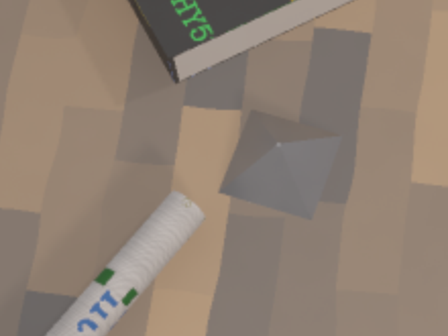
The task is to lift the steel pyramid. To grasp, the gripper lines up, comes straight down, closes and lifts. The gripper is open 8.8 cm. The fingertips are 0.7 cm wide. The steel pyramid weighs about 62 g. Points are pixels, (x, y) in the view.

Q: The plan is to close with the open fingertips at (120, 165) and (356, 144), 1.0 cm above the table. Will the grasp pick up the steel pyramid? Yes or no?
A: No
